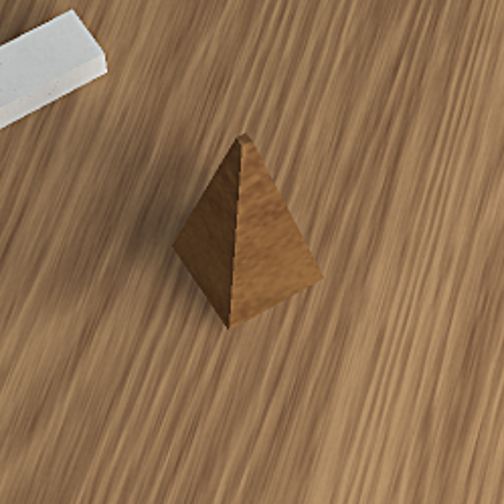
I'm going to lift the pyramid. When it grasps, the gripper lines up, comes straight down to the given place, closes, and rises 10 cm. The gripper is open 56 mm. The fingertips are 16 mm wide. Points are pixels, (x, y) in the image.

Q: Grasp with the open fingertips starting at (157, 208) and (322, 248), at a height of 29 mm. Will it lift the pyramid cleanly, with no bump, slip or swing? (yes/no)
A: yes
